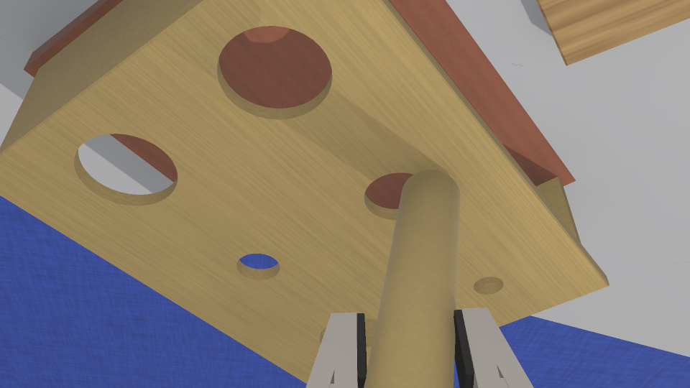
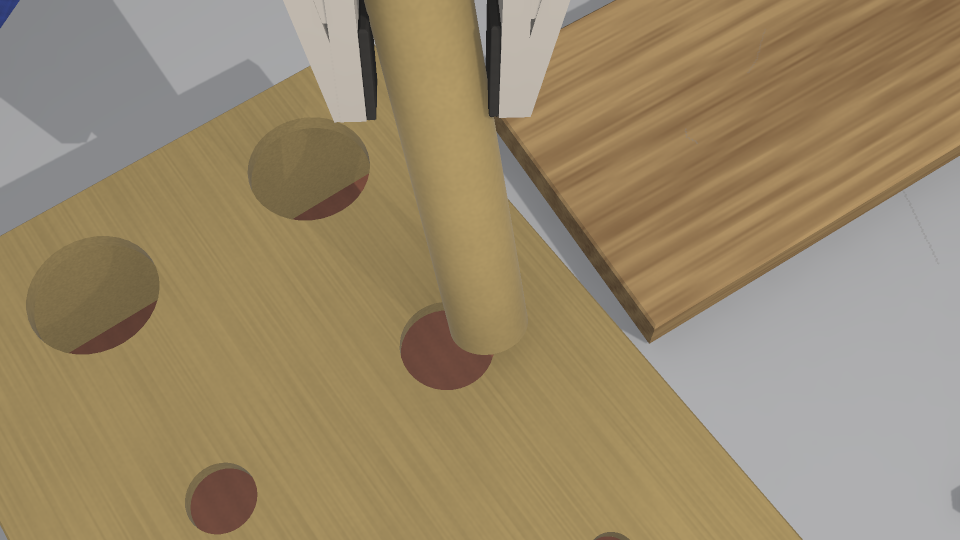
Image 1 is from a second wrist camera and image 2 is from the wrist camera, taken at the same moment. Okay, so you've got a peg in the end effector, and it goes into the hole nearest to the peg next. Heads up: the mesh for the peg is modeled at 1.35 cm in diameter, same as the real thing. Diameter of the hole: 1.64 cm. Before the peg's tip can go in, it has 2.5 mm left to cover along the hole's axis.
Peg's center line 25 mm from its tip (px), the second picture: (466, 218)
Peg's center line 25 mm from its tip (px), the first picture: (424, 255)
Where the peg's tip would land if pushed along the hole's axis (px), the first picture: (429, 188)
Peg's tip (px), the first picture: (430, 196)
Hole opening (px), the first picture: (398, 197)
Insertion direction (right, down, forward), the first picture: [-0.01, -0.72, 0.69]
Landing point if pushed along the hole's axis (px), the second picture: (488, 329)
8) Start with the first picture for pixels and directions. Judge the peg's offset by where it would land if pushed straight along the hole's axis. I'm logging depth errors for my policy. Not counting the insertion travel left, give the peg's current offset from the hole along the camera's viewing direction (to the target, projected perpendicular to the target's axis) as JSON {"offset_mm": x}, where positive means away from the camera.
{"offset_mm": -2}
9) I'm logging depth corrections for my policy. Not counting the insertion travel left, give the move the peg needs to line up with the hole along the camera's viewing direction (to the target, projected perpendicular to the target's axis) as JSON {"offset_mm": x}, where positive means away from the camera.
{"offset_mm": 2}
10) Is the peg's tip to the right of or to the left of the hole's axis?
Right
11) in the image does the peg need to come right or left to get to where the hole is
left
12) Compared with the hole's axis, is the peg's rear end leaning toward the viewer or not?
Yes
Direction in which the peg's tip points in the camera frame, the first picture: [0.16, -0.47, 0.87]
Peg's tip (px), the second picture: (488, 324)
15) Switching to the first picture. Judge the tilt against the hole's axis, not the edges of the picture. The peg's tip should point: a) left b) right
a
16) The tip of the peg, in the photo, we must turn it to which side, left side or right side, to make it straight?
left
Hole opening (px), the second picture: (447, 345)
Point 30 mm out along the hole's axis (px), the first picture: (407, 303)
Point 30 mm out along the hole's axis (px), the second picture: (445, 268)
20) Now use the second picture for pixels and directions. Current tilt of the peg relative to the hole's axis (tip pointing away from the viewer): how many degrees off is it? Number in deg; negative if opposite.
-17.7
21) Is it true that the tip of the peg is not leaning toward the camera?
No
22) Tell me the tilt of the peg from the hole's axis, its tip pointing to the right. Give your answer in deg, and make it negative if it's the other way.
10.1
